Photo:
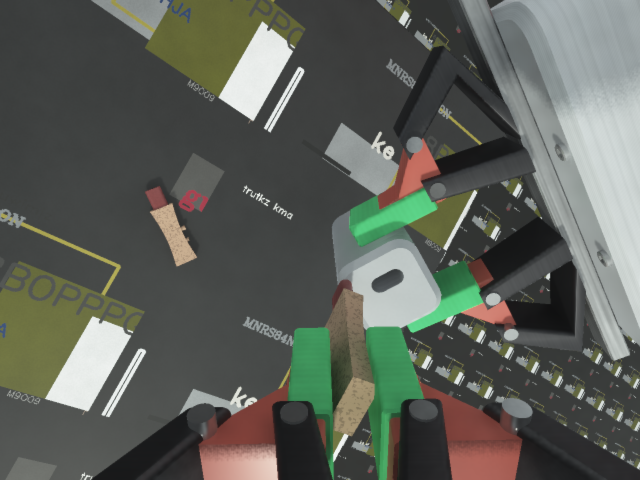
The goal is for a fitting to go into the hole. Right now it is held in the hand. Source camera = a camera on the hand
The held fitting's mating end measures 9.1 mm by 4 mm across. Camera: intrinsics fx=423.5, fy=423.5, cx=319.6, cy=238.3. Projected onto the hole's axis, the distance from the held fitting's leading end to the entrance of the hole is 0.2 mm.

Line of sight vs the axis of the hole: 26.8°
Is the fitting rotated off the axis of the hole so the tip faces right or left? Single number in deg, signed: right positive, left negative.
0.9
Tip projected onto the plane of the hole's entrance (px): [341, 291]
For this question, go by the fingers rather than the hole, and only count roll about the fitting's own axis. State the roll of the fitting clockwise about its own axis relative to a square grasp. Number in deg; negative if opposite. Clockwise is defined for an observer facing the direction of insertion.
24.1
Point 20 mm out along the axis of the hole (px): [399, 314]
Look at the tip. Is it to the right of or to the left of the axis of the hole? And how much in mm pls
14.2 mm left
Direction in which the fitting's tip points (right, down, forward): [0.01, -0.35, 0.94]
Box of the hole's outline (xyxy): [371, 269, 403, 292]
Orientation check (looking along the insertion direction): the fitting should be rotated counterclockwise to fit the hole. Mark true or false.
False
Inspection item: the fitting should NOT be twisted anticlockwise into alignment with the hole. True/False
True
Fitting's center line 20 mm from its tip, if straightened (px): [346, 326]
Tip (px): [341, 291]
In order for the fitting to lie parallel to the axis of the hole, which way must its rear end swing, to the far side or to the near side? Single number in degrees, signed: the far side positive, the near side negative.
-0.8
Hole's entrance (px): [387, 281]
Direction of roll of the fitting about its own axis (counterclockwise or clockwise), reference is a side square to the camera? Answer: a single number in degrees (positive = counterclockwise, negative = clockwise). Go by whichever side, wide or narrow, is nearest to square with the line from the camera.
-28.7
